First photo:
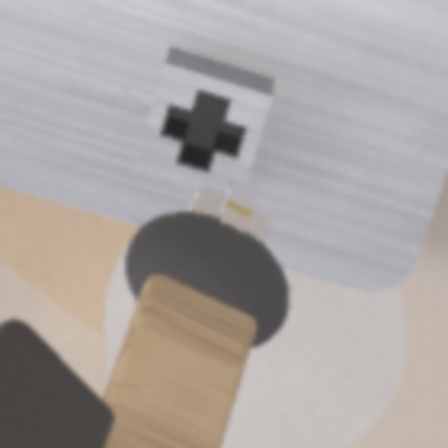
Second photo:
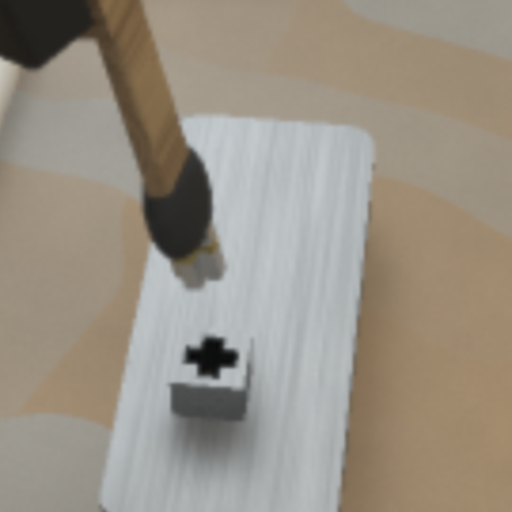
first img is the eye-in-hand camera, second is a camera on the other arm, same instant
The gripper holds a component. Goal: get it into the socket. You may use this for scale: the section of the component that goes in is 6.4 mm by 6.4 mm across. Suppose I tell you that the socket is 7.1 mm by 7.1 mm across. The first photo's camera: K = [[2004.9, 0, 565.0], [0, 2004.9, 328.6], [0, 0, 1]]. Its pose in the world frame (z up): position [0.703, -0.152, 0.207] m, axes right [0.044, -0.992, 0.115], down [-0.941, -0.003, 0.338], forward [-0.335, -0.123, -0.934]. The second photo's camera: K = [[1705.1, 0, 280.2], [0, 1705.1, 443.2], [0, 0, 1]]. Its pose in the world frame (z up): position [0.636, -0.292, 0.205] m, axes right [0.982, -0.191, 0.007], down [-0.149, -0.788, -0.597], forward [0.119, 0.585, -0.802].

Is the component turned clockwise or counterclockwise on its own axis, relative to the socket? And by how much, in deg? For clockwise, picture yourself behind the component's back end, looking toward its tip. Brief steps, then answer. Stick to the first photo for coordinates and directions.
Across its tip, its midline runs from [197, 192] to [267, 226]
Matched to the socket, that would run from [195, 197] to [269, 221]
So it's rolled about 9° clockwise
So: clockwise, 9°

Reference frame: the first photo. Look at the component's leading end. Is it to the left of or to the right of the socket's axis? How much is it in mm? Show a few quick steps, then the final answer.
Tip at [232, 209], socket at [203, 131]
Gap along the axis ≈ 21.1 mm
Pushed straight in, it lands at [241, 145]
Its miss has a component of 36.8 px right
Scale that way ≈ 10.84 px/mm
Offset = 36.8 / 10.84 = 3.4 mm
So: right, 3.4 mm

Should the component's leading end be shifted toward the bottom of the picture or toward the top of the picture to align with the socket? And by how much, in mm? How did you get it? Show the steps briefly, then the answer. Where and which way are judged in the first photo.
Tip at [232, 209], socket at [203, 131]
Gap along the axis ≈ 21.1 mm
Pushed straight in, it lands at [241, 145]
Its miss has a component of 15.2 px toward the bottom of the picture
Scale that way ≈ 10.43 px/mm
Offset = 15.2 / 10.43 = 1.5 mm
So: up, 1.5 mm

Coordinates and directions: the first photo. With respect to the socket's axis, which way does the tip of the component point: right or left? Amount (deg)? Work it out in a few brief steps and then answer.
Tip at [232, 209]
30 mm back along its center line: [168, 402]
If it were straight, that would be at [214, 330]
The difference has a component of 51.9 px left
At about 14.43 px/mm, that's 51.9 / 14.43 = 3.6 mm
Its back end leans asin(3.6 / 30) = 7° that way, so its tip points right
So: right, 7°

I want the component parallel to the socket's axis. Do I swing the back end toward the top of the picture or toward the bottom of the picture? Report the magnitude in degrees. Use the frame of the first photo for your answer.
up, 11°
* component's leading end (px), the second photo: [201, 273]
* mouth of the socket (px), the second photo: [211, 356]
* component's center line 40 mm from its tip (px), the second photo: [116, 14]
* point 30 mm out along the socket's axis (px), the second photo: [205, 203]
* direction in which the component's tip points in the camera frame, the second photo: [0.20, 0.64, 0.74]
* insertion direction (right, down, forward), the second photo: [-0.01, 0.60, 0.80]
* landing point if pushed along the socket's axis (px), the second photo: [206, 377]

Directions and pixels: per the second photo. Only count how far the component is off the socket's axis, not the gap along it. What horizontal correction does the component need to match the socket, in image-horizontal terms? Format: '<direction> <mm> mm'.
right 0.8 mm

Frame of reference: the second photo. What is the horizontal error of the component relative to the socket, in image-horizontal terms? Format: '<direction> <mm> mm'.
left 0.8 mm
